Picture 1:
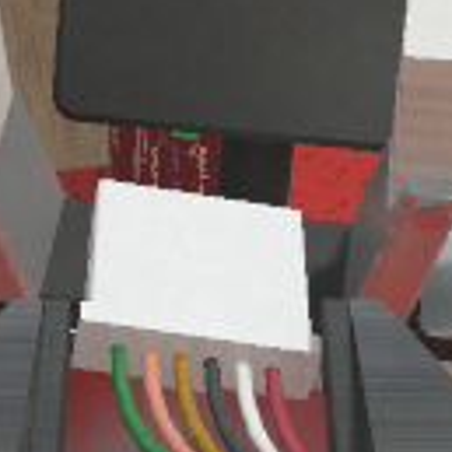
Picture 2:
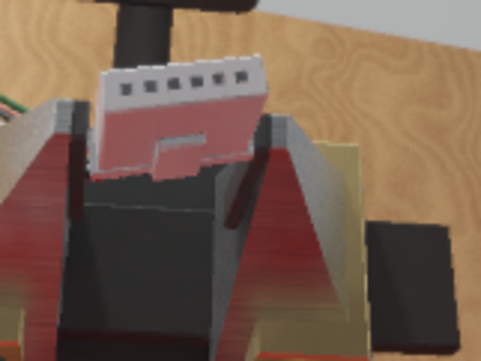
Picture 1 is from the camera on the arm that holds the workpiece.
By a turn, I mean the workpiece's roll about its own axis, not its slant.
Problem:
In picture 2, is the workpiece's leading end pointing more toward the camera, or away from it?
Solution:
Toward
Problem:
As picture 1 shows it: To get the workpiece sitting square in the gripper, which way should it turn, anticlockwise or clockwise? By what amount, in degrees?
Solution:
Anticlockwise, 11 degrees
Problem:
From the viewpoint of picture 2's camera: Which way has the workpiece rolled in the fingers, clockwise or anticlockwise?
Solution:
Anticlockwise
